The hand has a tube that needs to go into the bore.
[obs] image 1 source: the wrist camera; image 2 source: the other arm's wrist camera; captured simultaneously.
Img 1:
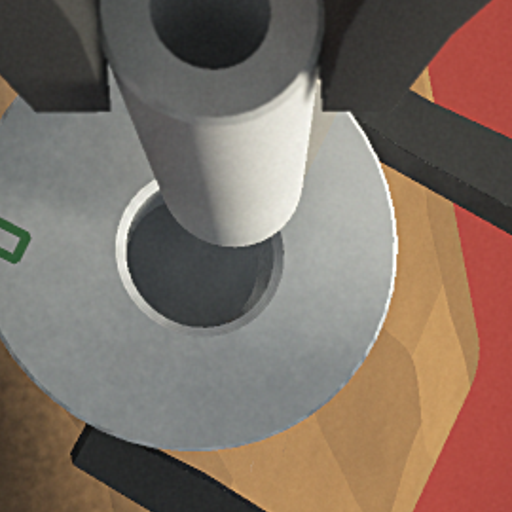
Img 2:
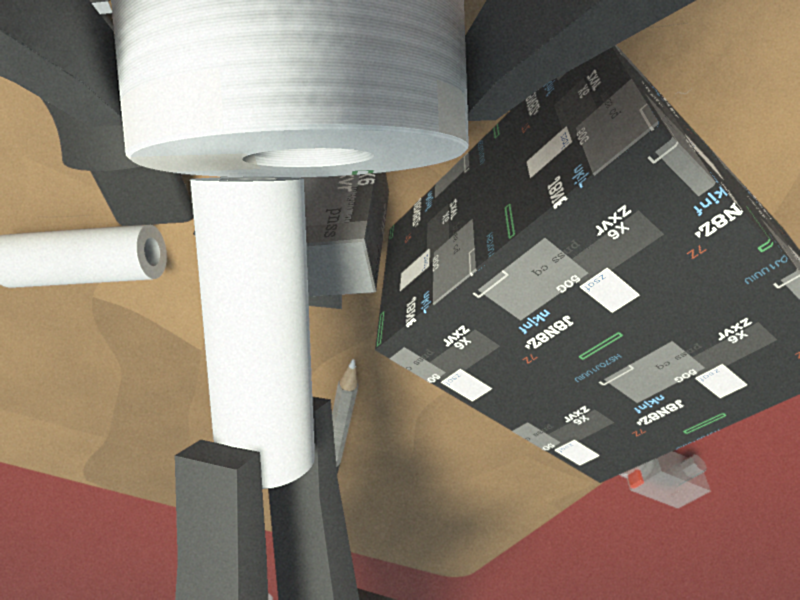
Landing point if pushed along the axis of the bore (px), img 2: (247, 161)
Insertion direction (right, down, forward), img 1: [-0.25, -0.12, 0.96]
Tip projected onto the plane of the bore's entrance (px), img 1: (229, 178)
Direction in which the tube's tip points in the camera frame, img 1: [-0.14, -0.03, 0.99]
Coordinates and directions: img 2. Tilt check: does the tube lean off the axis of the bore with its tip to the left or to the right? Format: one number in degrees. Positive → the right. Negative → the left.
1.0
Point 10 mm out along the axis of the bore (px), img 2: (312, 211)
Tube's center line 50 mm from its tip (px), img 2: (263, 418)
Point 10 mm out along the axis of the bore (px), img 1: (206, 247)
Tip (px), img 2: (248, 179)
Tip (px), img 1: (231, 175)
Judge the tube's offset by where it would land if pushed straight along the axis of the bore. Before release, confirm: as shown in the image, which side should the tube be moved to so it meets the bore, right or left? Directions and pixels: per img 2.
Right
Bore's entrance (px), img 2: (309, 158)
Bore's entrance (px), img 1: (201, 253)
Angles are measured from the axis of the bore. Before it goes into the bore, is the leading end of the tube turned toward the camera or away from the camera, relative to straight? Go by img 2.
toward
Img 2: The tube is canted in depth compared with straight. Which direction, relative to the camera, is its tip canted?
Toward the camera
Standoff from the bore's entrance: 3.3 mm
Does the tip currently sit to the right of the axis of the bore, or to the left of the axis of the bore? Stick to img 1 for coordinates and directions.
Right
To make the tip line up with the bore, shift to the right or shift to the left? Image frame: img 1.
Left
